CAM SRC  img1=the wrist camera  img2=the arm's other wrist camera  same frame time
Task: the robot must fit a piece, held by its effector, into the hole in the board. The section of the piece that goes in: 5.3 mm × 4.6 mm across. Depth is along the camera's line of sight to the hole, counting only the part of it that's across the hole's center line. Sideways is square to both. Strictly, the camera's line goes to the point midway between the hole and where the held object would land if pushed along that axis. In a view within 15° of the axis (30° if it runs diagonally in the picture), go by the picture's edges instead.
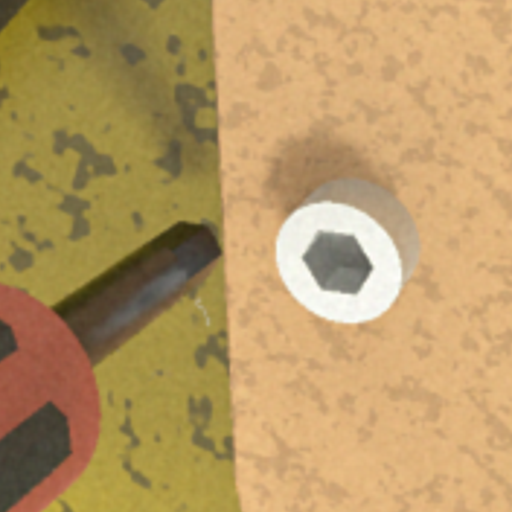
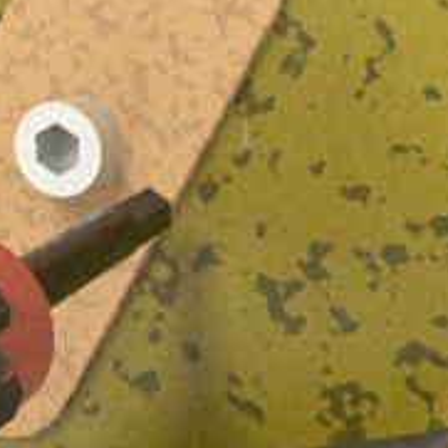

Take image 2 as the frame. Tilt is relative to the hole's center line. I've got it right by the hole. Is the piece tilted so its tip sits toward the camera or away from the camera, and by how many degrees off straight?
Tip toward the camera, 3°
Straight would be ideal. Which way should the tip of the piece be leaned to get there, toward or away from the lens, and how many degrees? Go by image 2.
Away from the lens, 3°
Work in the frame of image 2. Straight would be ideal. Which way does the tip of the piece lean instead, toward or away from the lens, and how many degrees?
Toward the lens, 3°
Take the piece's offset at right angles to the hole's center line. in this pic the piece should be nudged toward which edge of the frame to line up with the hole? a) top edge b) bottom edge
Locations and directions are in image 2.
a
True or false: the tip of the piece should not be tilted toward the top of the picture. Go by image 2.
True
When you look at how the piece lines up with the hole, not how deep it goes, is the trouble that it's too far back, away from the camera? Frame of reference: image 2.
No
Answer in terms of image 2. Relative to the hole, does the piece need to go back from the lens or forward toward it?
Back from the lens, 7.7 mm.
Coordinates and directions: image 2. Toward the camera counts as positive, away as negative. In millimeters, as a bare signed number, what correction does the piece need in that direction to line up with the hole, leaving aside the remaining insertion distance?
-7.7
